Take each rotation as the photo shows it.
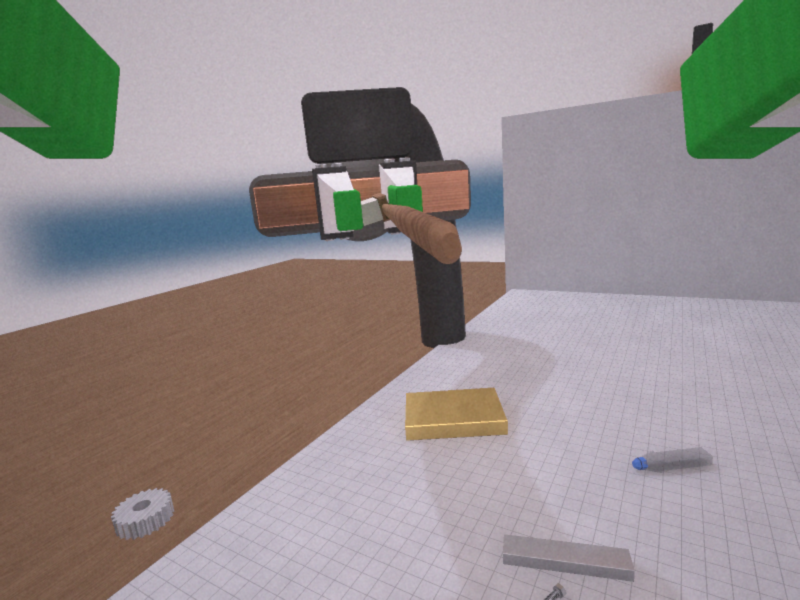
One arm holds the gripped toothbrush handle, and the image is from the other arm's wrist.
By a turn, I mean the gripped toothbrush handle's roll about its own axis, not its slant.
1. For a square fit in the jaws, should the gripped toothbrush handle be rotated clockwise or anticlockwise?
clockwise
